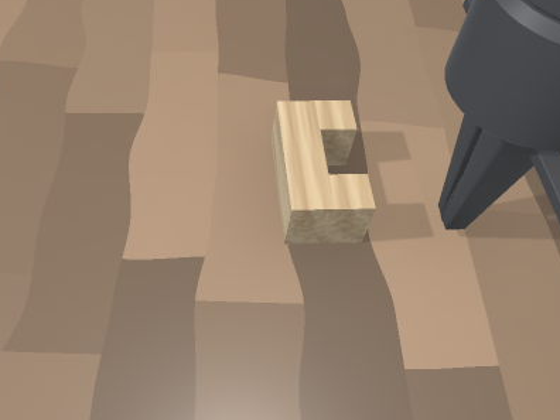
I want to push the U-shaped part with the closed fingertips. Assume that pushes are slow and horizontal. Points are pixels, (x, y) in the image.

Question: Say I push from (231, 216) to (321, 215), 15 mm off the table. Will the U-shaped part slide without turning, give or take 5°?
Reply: No.

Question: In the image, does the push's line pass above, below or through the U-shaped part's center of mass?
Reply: Below it

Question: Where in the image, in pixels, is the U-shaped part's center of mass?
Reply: (313, 169)
